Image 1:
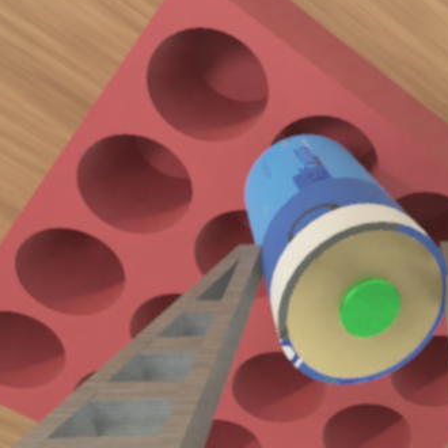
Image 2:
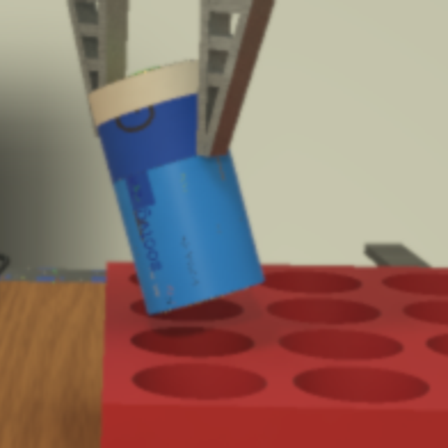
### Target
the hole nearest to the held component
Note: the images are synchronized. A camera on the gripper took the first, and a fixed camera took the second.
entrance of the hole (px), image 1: x=323, y=167
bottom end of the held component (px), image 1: x=304, y=190
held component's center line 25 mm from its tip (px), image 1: x=324, y=225
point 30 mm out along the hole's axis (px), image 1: x=309, y=218
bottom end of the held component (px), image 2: x=206, y=298
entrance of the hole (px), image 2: x=192, y=341
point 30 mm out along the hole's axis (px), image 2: x=196, y=233
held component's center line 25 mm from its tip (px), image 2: x=182, y=209
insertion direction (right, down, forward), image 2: [-0.01, 0.93, 0.37]
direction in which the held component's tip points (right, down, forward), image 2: [0.28, 0.95, 0.16]
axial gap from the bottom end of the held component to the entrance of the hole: 1.3 cm
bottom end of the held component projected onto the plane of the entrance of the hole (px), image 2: x=204, y=343
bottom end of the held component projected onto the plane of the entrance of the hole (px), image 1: x=310, y=170

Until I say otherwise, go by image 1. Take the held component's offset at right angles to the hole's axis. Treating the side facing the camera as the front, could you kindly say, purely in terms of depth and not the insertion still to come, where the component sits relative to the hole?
Behind it

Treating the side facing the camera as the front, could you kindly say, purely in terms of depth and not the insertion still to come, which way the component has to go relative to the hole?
Toward the front

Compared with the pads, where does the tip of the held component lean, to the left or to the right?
left

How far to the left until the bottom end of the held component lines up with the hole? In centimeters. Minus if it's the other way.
-0.3

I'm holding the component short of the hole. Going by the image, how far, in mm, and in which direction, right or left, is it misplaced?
3 mm, left

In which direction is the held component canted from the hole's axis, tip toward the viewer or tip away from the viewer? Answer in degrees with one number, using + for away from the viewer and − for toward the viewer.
12

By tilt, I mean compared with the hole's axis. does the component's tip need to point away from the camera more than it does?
no

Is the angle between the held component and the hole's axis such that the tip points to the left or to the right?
left

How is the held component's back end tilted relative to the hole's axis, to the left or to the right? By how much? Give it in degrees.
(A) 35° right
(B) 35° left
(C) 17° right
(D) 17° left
C
